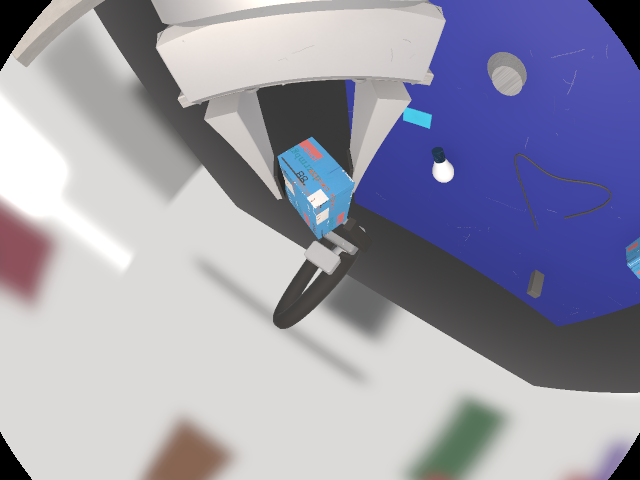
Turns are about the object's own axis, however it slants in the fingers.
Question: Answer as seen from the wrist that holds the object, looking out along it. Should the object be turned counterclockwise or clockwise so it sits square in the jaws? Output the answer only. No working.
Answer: clockwise
